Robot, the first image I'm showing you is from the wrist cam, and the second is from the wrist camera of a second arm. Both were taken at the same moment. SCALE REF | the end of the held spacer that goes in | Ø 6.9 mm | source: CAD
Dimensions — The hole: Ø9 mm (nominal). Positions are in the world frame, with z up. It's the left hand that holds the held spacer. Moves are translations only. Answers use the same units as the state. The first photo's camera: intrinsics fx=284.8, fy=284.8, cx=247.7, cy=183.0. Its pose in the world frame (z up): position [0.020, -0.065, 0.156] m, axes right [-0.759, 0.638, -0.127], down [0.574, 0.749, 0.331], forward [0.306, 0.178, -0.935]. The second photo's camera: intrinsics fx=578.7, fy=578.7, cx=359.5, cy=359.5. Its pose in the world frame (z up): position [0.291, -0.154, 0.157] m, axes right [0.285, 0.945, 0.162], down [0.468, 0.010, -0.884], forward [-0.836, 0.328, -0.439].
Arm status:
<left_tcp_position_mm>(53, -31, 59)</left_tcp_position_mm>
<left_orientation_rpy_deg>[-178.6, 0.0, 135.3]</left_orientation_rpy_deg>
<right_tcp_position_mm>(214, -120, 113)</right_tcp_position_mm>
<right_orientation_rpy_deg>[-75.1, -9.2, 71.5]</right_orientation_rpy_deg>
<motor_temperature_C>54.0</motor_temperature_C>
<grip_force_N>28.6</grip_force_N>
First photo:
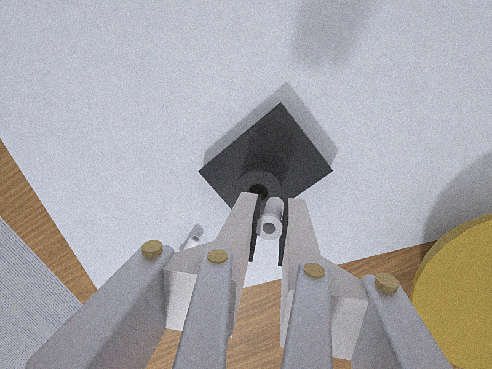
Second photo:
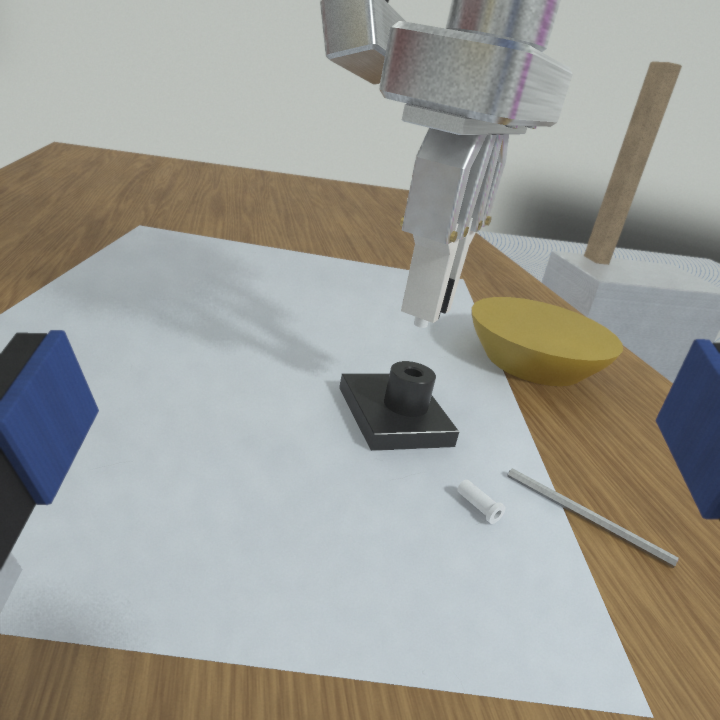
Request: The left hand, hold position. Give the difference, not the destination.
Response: (0, 0, 0)
